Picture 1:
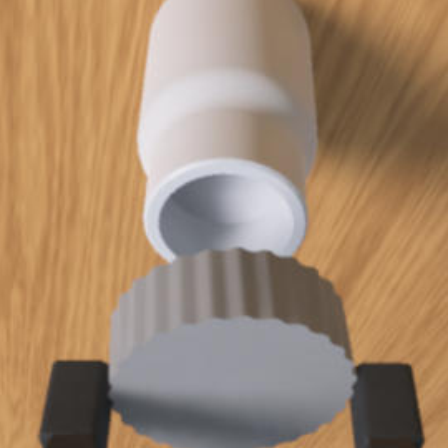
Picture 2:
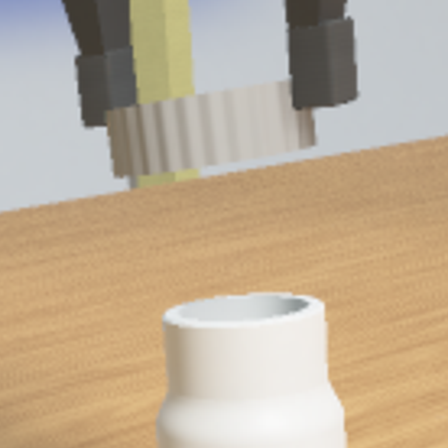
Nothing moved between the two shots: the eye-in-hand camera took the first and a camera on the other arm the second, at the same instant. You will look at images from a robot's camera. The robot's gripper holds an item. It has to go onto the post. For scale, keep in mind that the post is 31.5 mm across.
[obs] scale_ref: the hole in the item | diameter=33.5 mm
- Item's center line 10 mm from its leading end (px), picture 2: [207, 107]
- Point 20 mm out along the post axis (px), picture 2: [236, 206]
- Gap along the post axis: 29.4 mm
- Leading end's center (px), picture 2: [213, 161]
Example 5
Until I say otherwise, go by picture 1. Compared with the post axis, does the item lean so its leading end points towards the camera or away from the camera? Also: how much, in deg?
0 degrees
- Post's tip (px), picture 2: [242, 308]
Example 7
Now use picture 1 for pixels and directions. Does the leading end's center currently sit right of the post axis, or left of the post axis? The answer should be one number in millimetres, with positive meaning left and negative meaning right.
-0.8
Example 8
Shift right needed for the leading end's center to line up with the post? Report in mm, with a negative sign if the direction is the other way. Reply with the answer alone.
-0.8
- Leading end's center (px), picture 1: [228, 330]
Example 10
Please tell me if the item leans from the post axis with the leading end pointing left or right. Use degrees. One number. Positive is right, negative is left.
-4
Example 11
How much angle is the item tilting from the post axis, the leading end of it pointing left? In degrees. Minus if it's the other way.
4
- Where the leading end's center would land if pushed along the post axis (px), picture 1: [230, 203]
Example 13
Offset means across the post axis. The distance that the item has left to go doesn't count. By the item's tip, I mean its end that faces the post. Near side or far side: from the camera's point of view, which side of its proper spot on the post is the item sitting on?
Near side
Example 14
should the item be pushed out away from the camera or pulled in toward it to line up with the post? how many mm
pushed out away from the camera, 6.0 mm
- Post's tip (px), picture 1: [225, 226]
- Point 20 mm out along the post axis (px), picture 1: [224, 308]
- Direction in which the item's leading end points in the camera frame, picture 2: [0.16, 0.97, 0.20]
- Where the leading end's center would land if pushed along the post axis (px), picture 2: [222, 313]
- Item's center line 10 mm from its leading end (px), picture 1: [231, 381]
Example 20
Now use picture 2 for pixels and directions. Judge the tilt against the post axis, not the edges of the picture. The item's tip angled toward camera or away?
toward
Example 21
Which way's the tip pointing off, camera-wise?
Toward the camera.
